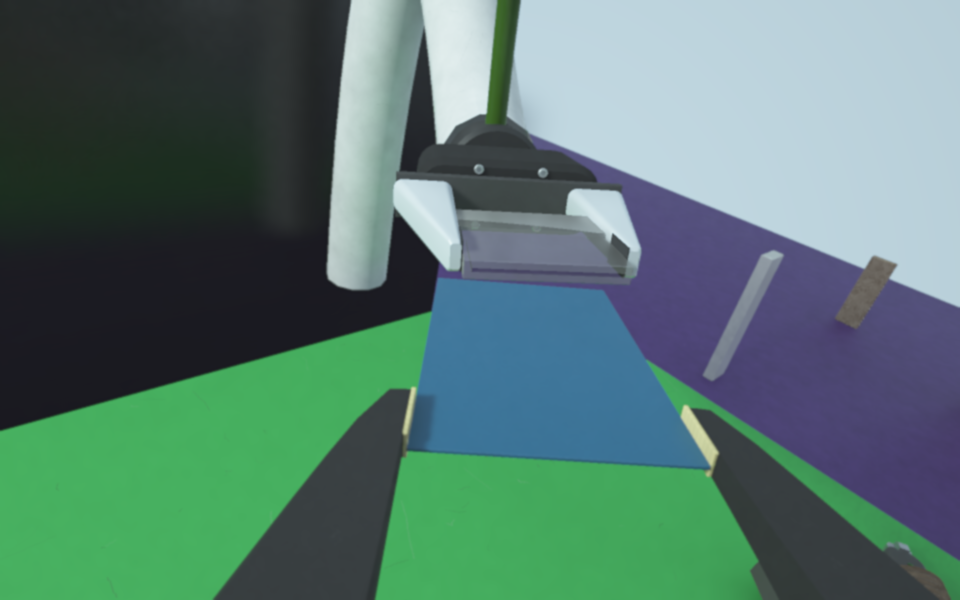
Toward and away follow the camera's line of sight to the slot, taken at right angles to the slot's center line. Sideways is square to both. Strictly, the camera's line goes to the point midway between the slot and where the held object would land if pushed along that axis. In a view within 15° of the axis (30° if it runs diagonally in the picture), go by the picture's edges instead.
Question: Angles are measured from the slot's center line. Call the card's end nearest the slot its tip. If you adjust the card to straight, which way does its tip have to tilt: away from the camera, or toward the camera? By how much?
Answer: Toward the camera, 2.7 degrees

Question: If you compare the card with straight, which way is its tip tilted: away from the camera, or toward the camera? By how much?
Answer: Away from the camera, 2.7 degrees

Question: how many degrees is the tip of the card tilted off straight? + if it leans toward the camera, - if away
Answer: -2.7°

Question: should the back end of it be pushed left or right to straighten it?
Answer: right

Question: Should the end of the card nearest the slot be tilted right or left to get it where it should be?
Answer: left

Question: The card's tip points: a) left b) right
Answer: b

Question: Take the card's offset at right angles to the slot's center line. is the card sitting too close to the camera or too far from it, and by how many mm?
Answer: too close to the camera, 6.1 mm

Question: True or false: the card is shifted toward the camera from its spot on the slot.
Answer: True

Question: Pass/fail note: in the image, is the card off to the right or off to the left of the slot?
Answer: Off to the left
